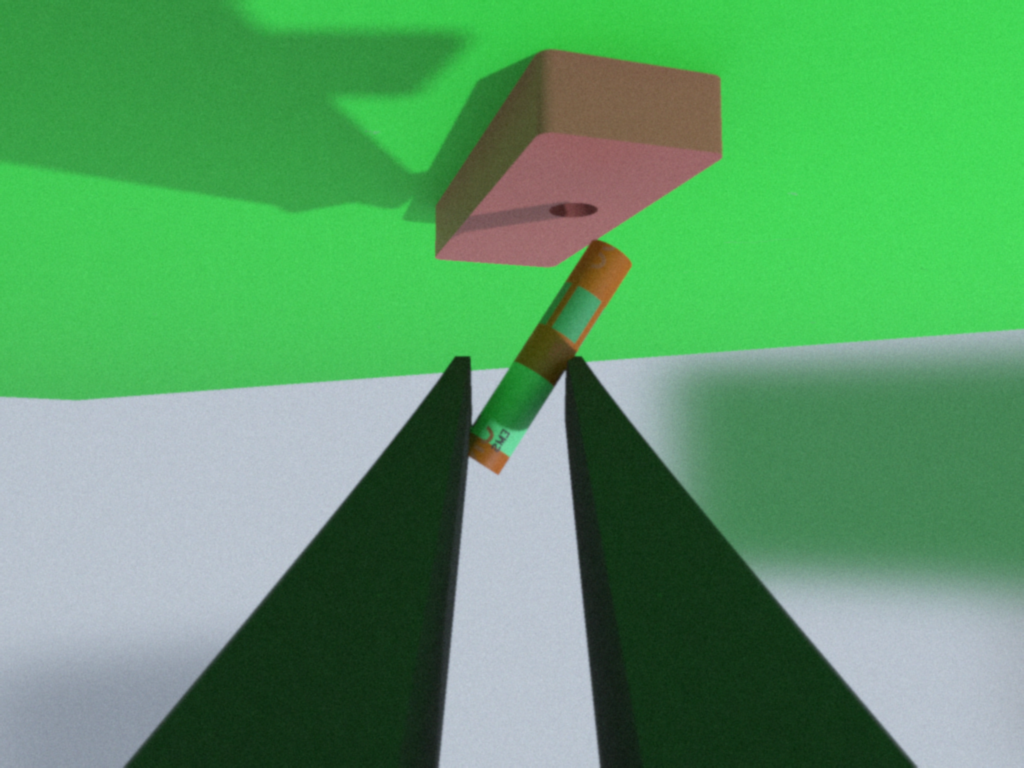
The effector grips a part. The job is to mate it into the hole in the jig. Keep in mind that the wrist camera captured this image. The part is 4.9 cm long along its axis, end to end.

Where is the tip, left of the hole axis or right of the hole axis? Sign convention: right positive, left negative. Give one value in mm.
7.7

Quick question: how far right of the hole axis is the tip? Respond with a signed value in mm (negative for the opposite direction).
7.7

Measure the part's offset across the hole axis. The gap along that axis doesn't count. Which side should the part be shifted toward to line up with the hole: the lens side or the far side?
the far side

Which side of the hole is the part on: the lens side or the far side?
the lens side

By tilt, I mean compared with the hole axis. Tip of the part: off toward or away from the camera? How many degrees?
Away, 7°

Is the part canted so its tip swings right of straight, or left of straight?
Right

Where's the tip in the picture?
(611, 254)

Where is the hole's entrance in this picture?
(573, 210)

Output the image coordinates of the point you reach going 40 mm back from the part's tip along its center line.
(502, 424)

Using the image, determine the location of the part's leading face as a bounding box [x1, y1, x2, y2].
[591, 239, 632, 268]

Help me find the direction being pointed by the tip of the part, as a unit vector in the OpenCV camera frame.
[0.54, -0.84, 0.11]

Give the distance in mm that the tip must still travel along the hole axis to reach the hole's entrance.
11.8 mm

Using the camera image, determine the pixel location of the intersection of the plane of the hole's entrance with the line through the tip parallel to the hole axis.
(610, 195)
